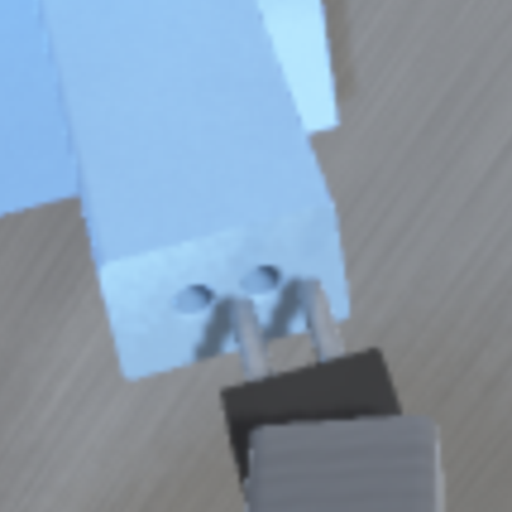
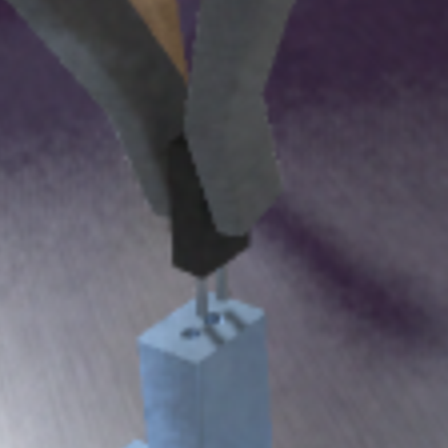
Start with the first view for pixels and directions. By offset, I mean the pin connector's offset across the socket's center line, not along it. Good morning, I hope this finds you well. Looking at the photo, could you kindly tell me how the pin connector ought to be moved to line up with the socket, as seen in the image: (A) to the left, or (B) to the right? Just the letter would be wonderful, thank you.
A
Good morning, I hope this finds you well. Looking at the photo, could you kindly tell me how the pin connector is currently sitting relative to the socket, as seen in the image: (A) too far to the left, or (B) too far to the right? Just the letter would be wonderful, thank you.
B
